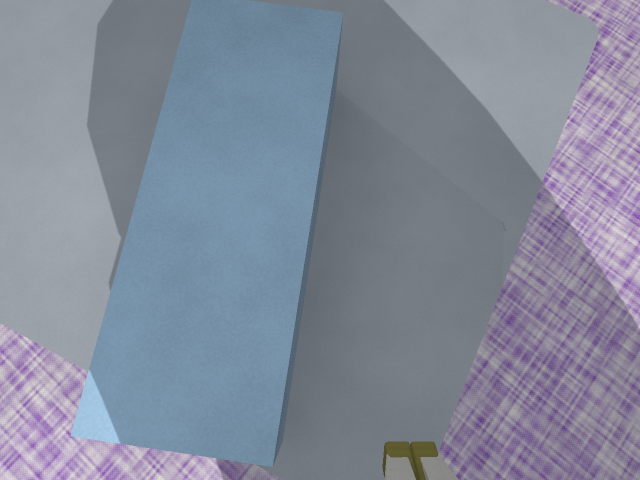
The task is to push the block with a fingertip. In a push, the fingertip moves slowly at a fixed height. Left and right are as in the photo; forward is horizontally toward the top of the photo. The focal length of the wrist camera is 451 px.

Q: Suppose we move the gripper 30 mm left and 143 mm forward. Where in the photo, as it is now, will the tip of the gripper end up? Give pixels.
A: (308, 44)

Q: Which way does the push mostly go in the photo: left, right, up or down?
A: up

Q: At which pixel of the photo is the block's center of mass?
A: (237, 217)

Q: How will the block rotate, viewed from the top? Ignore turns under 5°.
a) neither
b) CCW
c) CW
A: b
